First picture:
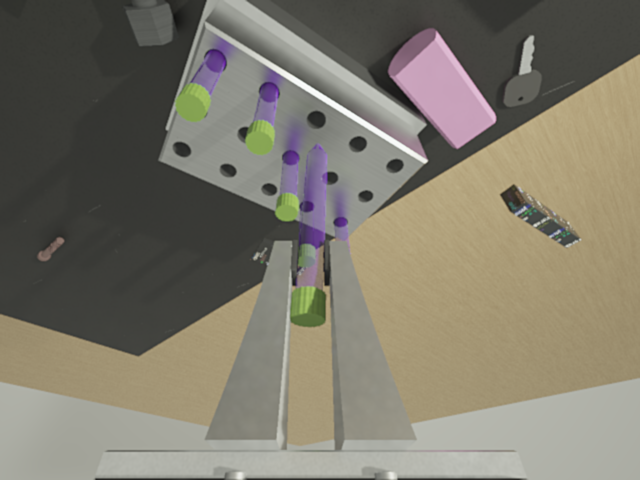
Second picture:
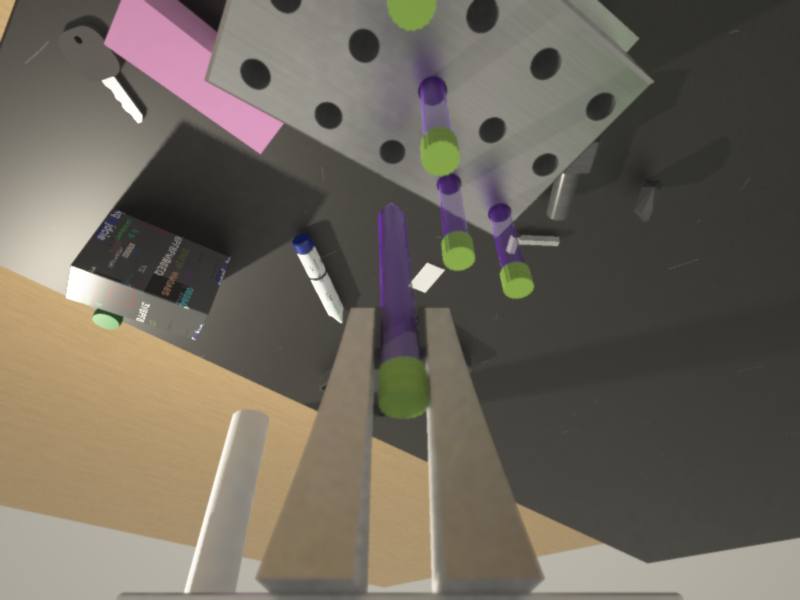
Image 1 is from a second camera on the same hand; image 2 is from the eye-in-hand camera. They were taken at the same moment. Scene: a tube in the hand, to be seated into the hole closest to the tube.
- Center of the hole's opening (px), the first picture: (316, 120)
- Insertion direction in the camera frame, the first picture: [0.00, -0.73, 0.68]
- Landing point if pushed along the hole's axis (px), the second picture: (392, 160)
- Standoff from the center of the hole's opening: 35.3 mm
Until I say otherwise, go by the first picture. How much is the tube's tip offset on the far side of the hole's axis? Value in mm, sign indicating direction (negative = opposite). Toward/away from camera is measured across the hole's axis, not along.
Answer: -4.3
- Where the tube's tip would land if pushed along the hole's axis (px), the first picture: (316, 113)
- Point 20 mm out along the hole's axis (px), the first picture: (316, 137)
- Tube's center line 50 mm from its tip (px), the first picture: (313, 217)
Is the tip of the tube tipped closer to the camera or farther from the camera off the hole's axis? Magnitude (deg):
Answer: Closer, 6°
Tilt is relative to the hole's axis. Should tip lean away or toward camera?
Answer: away
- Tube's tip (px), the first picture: (317, 145)
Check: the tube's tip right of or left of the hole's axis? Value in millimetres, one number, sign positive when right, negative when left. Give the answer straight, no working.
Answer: 0.4
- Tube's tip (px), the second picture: (391, 205)
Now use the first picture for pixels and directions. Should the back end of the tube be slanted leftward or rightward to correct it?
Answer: It should be slanted rightward.
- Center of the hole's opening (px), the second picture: (392, 152)
